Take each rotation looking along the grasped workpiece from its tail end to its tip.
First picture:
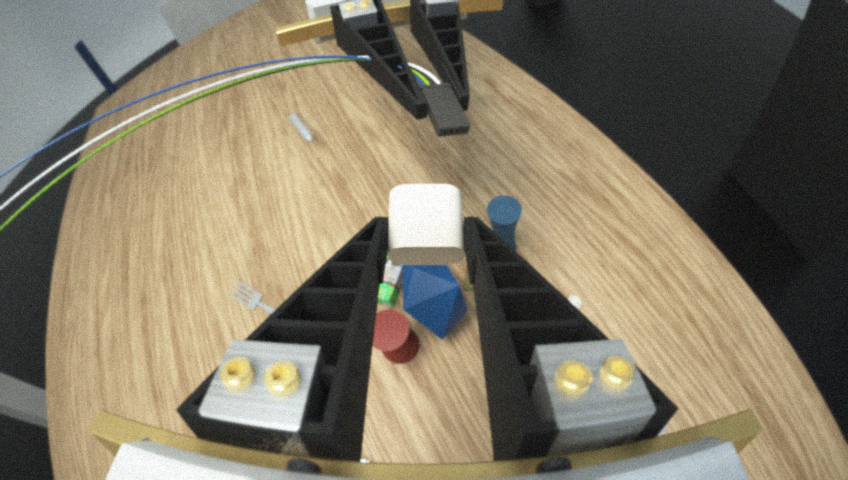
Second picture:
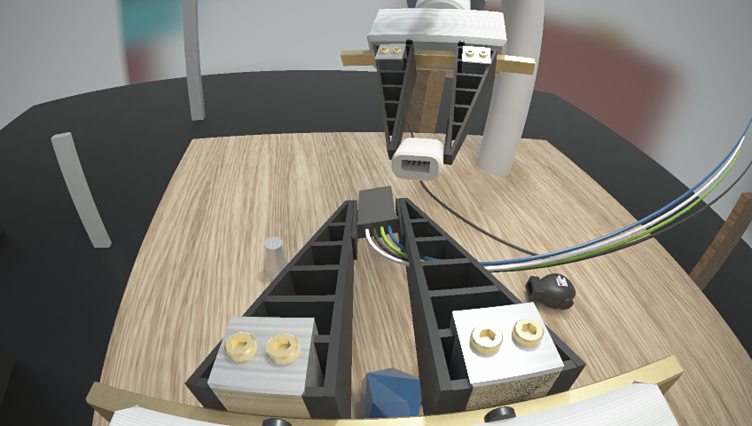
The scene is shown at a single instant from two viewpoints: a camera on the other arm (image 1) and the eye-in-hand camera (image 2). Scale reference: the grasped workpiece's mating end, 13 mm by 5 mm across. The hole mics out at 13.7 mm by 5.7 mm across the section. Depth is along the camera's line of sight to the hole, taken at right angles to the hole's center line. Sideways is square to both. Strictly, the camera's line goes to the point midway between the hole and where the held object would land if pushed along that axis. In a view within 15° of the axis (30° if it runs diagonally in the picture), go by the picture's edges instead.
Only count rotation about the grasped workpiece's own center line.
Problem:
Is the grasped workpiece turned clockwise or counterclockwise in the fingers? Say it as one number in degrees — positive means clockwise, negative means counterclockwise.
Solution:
-7
